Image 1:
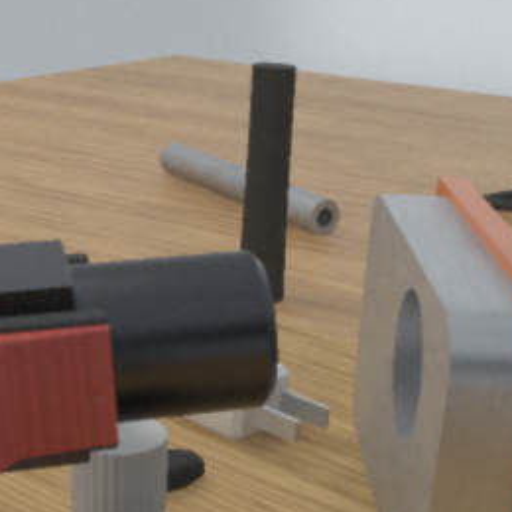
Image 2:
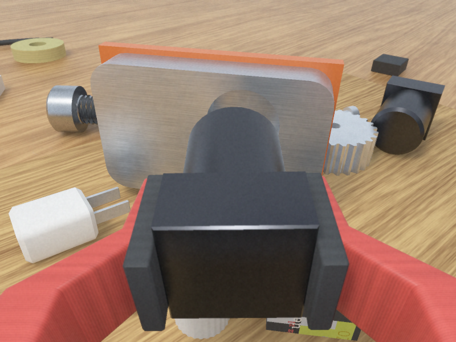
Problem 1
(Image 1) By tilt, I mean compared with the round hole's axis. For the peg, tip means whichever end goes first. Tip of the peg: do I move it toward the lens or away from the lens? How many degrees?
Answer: Toward the lens, 9°
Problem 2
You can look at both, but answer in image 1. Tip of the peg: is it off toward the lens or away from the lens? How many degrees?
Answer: Away from the lens, 9°
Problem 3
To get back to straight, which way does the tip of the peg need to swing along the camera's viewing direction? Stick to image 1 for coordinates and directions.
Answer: Toward the camera
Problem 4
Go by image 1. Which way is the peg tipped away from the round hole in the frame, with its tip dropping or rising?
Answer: rising
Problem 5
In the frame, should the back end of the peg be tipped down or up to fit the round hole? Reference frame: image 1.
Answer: up
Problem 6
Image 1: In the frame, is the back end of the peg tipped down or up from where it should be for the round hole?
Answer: down
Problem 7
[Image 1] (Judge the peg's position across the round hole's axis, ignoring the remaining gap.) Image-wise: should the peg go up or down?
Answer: Down
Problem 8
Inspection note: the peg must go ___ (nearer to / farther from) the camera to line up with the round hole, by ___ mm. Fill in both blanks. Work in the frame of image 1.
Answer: Farther from, 4 mm
